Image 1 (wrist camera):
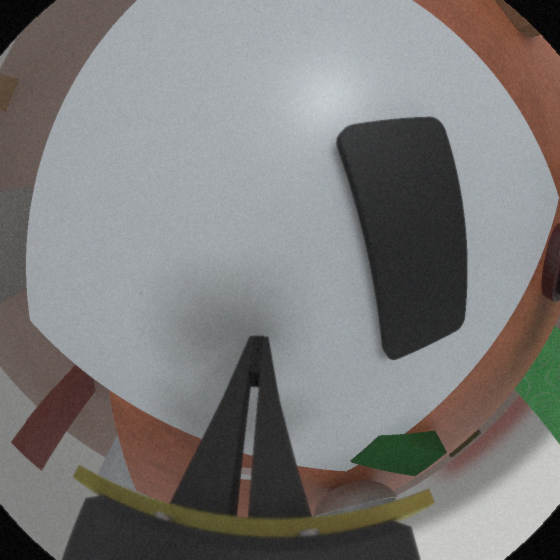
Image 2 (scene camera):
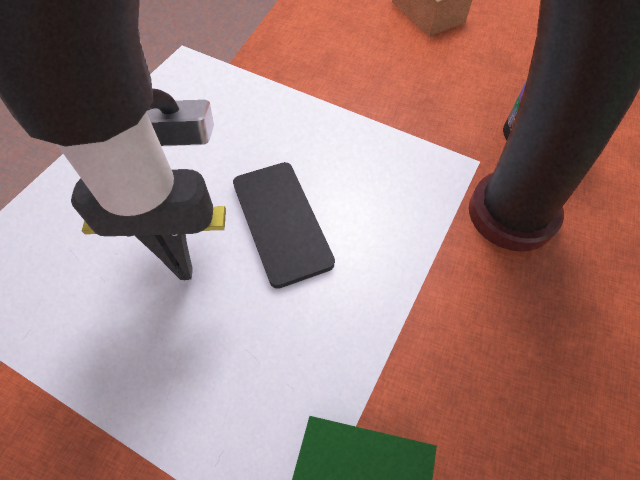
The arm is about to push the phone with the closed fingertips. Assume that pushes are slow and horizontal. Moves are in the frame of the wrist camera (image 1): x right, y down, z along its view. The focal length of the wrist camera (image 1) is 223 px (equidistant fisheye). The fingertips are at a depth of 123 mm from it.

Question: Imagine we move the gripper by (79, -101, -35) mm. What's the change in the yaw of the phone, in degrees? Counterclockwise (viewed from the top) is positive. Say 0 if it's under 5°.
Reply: -30
